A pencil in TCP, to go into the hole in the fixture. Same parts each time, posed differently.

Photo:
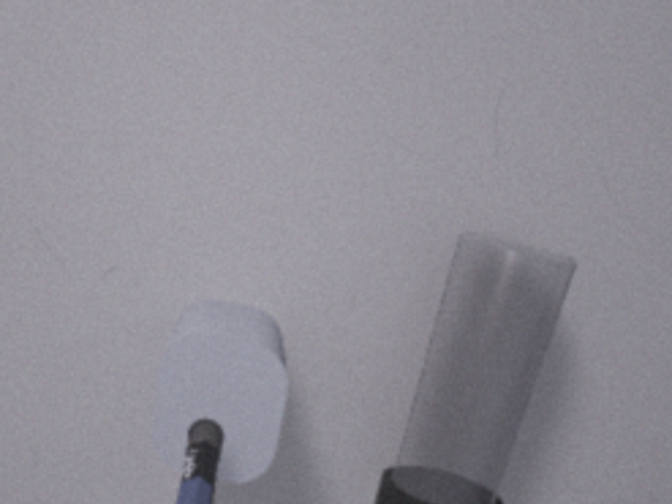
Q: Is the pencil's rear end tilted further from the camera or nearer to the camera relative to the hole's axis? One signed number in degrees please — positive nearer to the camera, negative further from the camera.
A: 0
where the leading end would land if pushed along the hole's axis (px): (206, 436)

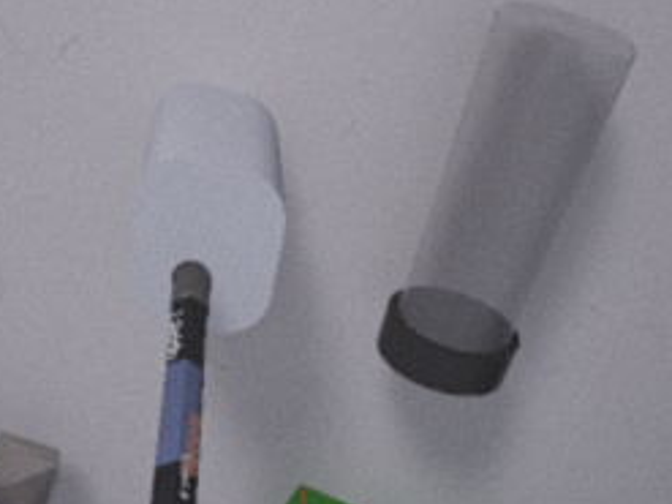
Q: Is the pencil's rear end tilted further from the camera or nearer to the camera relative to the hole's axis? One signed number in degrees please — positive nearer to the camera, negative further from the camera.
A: 0
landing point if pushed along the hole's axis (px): (192, 280)

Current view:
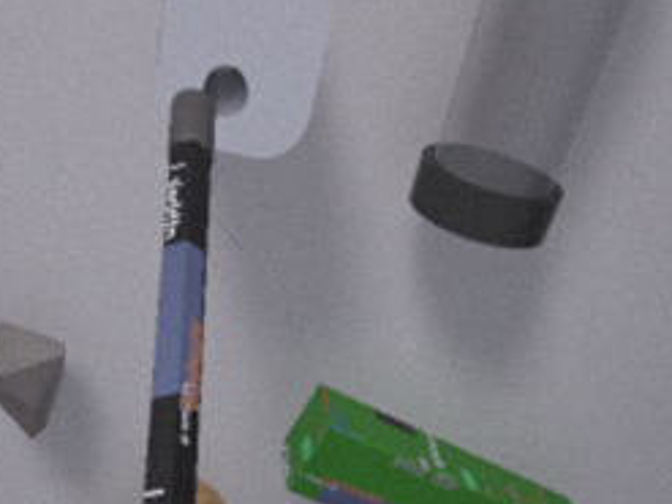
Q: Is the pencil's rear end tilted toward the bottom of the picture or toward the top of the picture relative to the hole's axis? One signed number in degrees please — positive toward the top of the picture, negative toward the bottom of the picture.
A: -18
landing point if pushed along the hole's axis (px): (192, 80)

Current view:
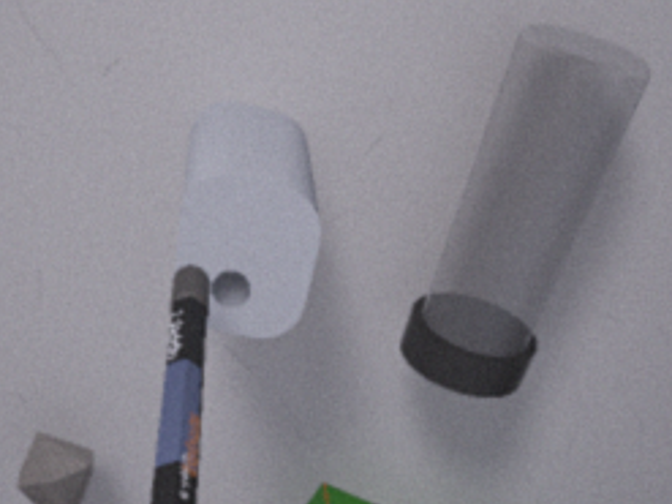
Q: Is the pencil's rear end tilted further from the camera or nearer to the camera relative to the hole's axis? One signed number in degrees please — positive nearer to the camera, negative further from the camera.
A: 0
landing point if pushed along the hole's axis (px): (193, 263)

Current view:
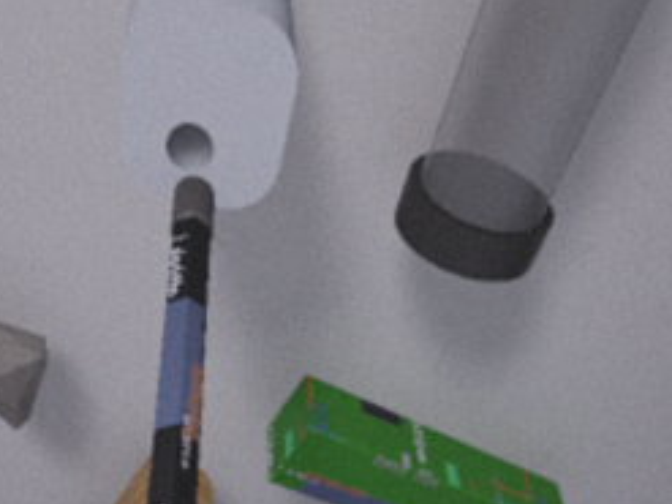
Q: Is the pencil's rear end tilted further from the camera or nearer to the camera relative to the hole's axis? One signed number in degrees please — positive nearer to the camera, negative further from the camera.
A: -1
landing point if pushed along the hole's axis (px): (194, 192)

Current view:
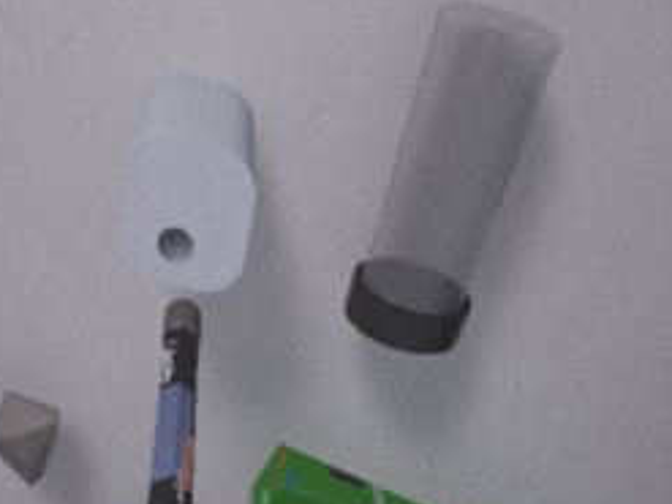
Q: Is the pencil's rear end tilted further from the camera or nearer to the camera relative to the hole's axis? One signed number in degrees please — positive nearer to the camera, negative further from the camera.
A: 4
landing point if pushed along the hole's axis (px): (189, 250)
